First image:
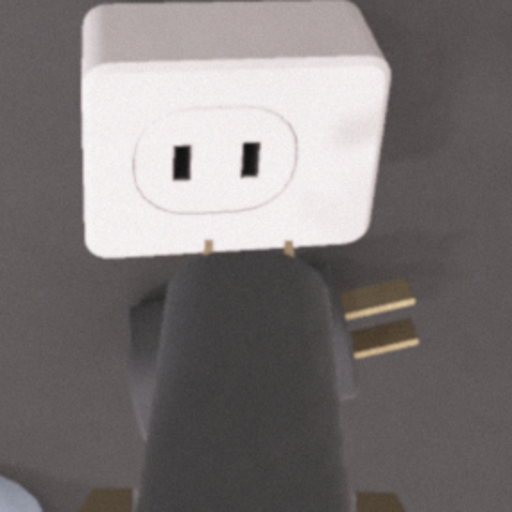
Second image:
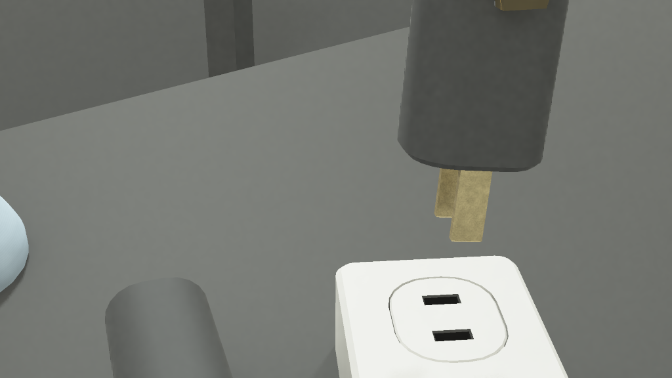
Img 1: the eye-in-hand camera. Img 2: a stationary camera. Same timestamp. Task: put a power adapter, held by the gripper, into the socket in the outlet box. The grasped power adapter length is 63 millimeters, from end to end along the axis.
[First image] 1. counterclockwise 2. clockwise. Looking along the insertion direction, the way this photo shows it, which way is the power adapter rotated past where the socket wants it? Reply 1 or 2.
1

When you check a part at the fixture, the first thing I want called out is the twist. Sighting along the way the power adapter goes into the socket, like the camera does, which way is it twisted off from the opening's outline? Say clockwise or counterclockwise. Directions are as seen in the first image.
counterclockwise

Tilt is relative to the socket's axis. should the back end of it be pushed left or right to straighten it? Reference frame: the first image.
right

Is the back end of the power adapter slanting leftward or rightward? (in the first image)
It slants leftward.

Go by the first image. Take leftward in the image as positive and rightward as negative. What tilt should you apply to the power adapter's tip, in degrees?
8°

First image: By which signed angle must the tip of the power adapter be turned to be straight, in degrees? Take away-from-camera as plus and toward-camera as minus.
-7°

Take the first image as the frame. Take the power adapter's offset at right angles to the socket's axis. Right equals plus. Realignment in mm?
-2 mm
